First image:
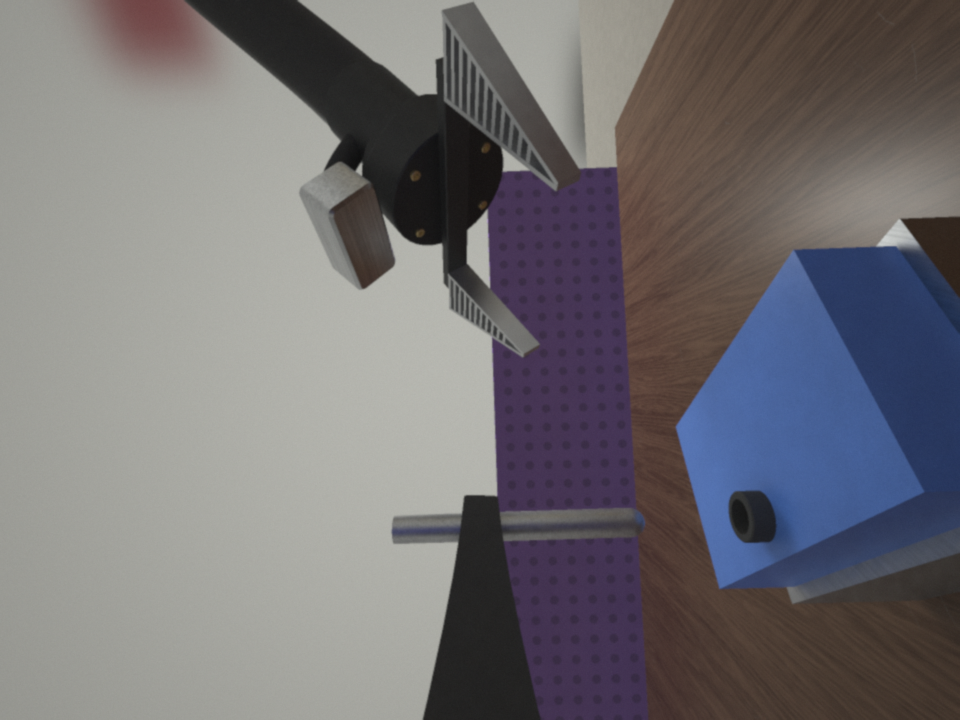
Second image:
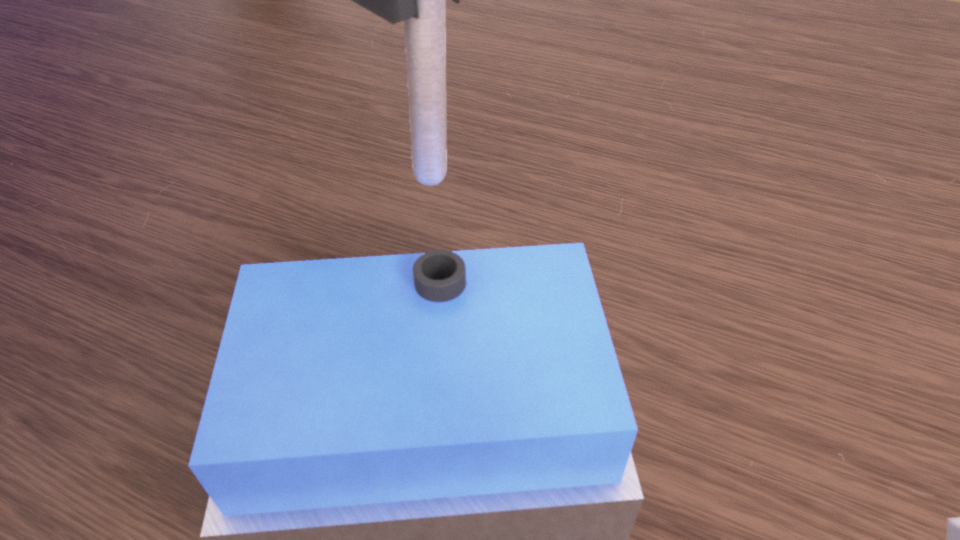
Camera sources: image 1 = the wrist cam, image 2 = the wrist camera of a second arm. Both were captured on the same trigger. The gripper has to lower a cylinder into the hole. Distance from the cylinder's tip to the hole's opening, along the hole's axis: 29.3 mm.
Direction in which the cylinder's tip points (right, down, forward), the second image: [-0.03, 0.70, 0.71]
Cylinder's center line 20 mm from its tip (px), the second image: [427, 112]
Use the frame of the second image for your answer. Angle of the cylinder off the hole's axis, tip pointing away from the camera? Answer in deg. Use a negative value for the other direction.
1
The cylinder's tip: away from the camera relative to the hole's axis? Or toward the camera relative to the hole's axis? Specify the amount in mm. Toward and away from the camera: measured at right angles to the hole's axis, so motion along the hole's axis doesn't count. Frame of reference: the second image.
0.9 mm away
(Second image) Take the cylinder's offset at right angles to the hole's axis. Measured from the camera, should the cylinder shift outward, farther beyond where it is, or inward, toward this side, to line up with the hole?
Inward
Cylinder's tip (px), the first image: [644, 521]
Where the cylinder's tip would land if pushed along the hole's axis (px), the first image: [741, 519]
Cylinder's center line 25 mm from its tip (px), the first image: [561, 524]
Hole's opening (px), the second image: [439, 267]
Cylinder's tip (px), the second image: [430, 182]
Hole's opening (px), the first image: [739, 516]
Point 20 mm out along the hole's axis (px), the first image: [673, 518]
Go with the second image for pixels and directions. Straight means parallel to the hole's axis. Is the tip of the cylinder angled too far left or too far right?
Too far left
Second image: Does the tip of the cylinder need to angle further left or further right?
Further right
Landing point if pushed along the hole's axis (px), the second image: [436, 265]
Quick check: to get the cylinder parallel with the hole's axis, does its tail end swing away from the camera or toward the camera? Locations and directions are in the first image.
Toward
